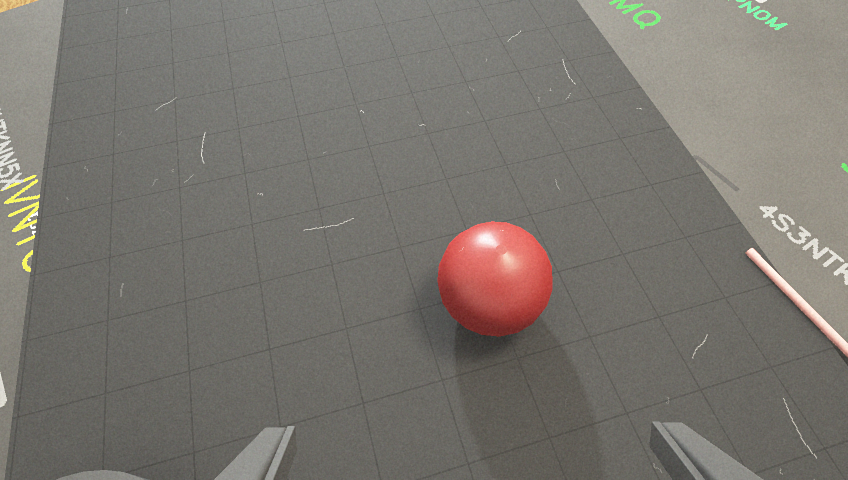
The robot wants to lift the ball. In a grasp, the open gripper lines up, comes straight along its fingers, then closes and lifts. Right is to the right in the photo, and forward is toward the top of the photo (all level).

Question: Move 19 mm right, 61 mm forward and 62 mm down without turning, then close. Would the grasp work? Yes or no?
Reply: Yes
